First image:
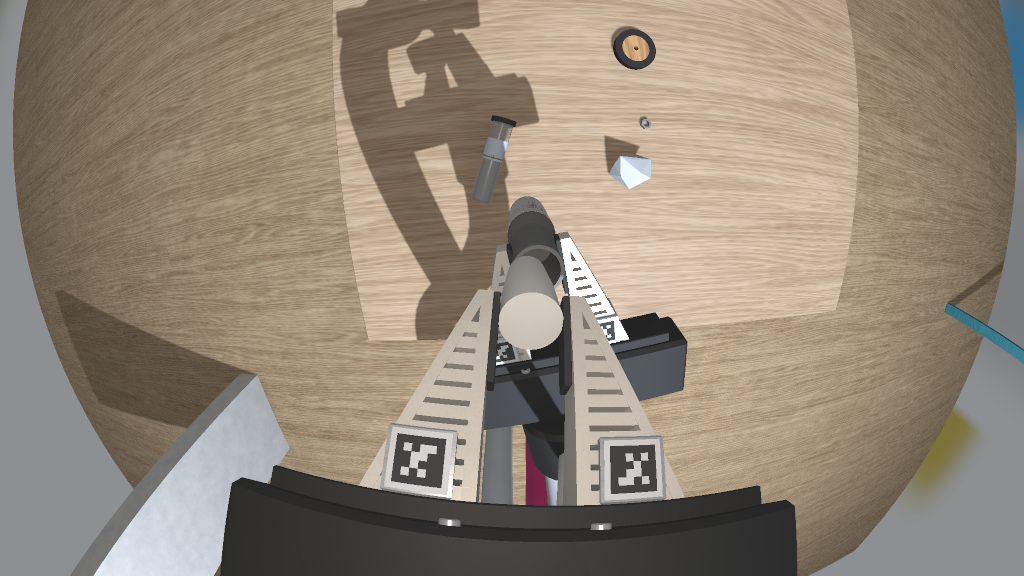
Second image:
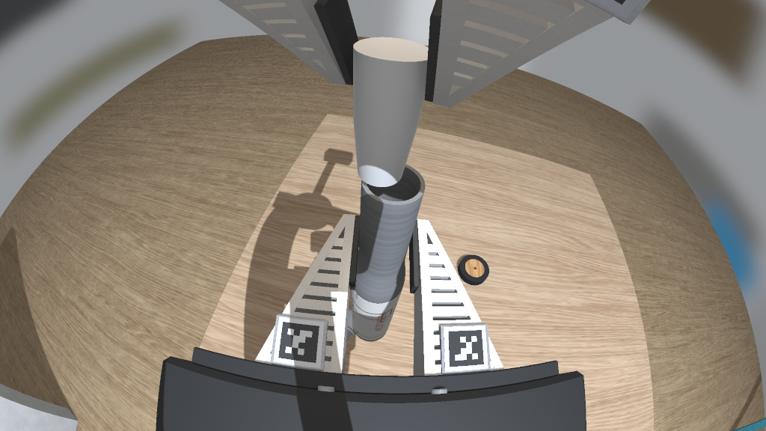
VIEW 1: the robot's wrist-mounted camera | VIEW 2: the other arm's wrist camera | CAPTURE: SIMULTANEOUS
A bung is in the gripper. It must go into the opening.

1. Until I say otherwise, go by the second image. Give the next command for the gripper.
Swing the bung's rear end 3° away from the camera, pivoting on its tip. Shift the bung 0.0048 m right and 0.0005 m towards the camera. Then slide it straight in.
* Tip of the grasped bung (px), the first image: (526, 273)
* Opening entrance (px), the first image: (538, 270)
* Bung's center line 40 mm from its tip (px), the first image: (530, 321)
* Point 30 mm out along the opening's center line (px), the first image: (543, 298)
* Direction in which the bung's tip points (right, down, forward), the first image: [0.00, -0.39, 0.92]
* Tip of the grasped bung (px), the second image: (380, 170)
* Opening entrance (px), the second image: (393, 181)
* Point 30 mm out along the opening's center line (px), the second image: (406, 98)
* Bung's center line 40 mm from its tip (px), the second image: (393, 50)
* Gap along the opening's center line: 0.0033 m
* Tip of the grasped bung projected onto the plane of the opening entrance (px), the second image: (379, 178)
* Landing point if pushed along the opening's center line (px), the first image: (526, 270)
